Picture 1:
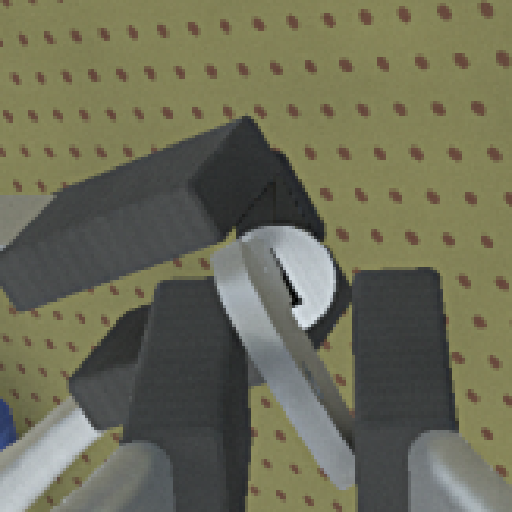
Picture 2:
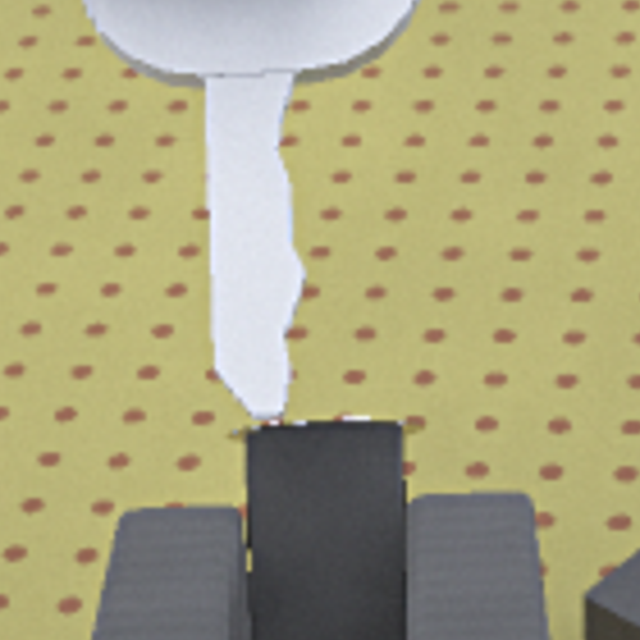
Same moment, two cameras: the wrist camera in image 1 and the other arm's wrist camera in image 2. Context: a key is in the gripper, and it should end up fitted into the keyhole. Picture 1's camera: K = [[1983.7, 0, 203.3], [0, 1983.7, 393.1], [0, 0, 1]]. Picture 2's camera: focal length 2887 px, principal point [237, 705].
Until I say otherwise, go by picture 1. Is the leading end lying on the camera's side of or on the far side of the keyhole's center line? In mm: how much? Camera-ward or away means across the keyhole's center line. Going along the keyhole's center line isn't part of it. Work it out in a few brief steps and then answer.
Picture 1: leading end at [263, 256], keyhole at [276, 280]
Picture 2: leading end at [268, 416], keyhole at [324, 432]
Let g be the gap along the axis, d the offset away from picture 1's camera, and s the offset to the right in picture 1
s ≈ -1.4 mm
In picture 1 it looks -2.6 mm out along the axis: 0.35 g + 0.94 d + 0.01 s = -2.6
In picture 2 it looks 1.2 mm out along the axis: 0.99 g + 0.06 d - 0.1 s = 1.2
Solving: g = 1.3 mm, d = -3.2 mm
=> camera's side, 3.2 mm
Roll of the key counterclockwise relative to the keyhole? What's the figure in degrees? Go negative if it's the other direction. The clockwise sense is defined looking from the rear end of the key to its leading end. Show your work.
Across its leading end, its midline runs from [255, 261] to [271, 251]
Matched to the keyhole, that would run from [255, 260] to [271, 252]
So it's rolled about 2° counterclockwise
=> 2
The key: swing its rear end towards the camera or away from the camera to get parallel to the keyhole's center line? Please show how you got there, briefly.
If it were straight, the key would be seen about 20° from end-on
It's seen about 17° from end-on
Its rear end leans 20 - 17 = 3° towards the camera, so its leading end points away from the camera
=> away
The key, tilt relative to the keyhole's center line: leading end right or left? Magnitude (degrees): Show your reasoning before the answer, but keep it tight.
Leading end at [263, 256]
30 mm back along its center line: [288, 351]
If it were straight, that would be at [264, 366]
The difference has a component of 23.9 px right
At about 10.91 px/mm, that's 23.9 / 10.91 = 2.2 mm
Its rear end leans asin(2.2 / 30) = 4° that way, so its leading end points left
=> left, 4 deg
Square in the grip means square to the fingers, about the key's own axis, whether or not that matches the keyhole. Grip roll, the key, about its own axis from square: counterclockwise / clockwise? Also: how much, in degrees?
counterclockwise, 27 deg
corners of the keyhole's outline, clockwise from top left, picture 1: [250, 258], [271, 247], [303, 302], [282, 313]
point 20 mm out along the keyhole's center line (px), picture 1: [278, 351]
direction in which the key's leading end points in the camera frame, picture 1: [-0.05, -0.35, 0.93]
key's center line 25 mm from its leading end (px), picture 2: [254, 32]
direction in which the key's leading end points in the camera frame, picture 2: [0.04, 0.99, -0.11]
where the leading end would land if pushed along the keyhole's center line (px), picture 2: [269, 435]
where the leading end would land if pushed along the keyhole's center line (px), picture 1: [263, 252]
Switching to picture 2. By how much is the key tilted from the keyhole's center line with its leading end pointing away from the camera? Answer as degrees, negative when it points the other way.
-5
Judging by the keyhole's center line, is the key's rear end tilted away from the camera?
yes
